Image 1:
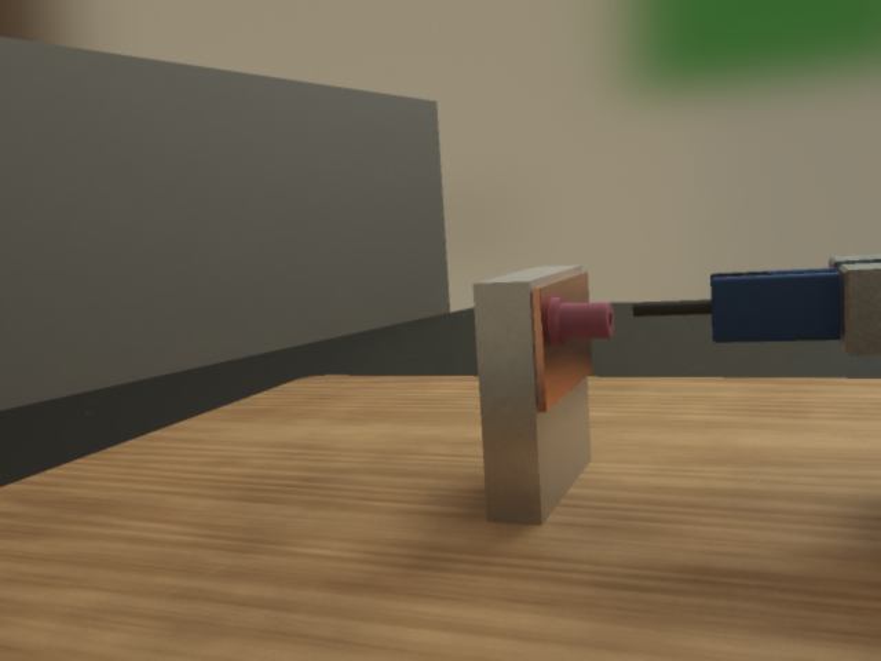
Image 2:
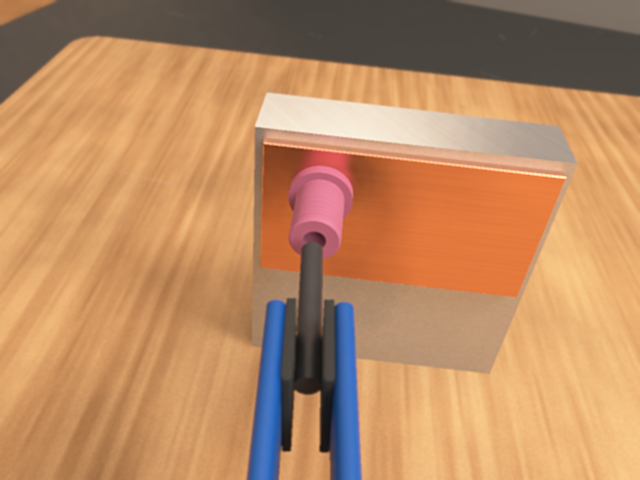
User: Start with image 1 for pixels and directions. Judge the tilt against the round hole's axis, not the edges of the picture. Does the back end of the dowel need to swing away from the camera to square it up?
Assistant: No

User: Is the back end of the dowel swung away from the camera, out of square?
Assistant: Yes

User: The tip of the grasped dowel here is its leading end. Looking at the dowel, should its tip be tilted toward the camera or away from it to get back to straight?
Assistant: away

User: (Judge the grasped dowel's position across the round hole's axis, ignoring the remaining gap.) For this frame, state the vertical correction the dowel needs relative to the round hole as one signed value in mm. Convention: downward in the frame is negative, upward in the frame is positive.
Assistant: -3 mm
